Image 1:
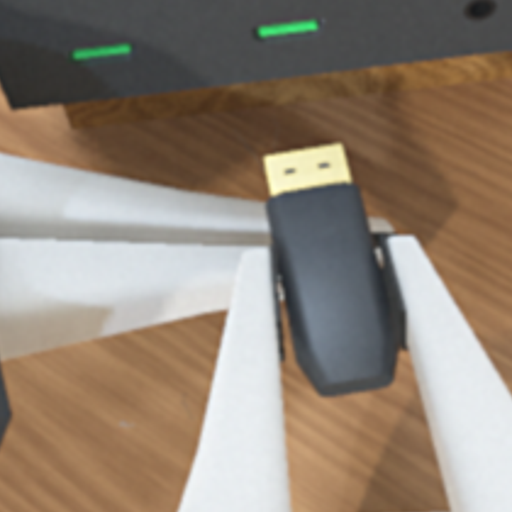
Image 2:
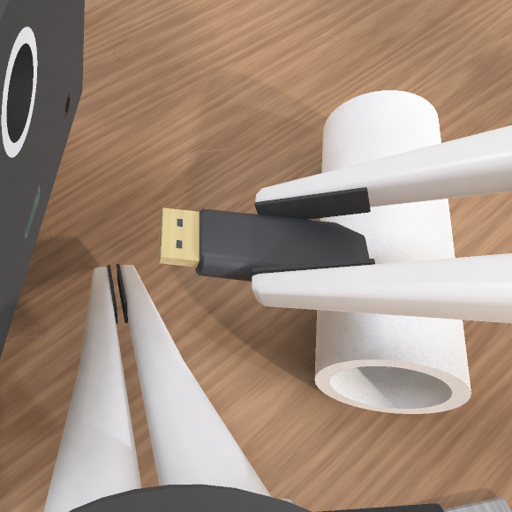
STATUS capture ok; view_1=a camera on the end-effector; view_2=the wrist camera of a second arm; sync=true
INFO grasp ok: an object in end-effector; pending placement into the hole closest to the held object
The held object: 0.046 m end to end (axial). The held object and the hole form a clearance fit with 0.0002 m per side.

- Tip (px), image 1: (302, 157)
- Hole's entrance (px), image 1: (288, 32)
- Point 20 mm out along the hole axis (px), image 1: (297, 110)
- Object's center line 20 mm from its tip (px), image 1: (324, 248)
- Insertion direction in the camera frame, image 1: [-0.05, -0.82, 0.57]
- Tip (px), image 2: (159, 237)
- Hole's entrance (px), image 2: (32, 213)
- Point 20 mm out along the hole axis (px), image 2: (114, 228)
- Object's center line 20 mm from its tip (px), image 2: (246, 246)
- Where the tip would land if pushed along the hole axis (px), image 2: (32, 213)
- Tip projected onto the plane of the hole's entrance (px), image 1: (288, 33)
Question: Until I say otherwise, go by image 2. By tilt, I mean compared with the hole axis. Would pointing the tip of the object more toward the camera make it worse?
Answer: Yes
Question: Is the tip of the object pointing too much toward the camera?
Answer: Yes
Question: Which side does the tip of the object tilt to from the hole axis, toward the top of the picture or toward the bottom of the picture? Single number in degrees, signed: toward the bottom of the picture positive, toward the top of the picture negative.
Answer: +4
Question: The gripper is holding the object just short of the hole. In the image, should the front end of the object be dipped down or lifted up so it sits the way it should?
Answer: up
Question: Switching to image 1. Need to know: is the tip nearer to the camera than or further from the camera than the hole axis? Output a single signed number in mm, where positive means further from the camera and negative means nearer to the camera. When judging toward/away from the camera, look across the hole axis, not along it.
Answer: 0
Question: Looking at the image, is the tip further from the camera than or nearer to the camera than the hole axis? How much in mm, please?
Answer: 0 mm
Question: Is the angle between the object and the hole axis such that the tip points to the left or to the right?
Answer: Left
